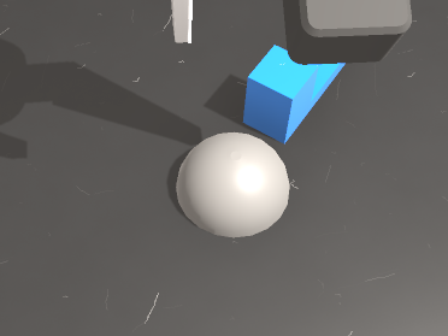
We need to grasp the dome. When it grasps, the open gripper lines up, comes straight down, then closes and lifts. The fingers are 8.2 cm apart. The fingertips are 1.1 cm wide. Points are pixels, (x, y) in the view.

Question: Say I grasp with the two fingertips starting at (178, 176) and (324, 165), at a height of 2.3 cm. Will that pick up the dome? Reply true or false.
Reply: false
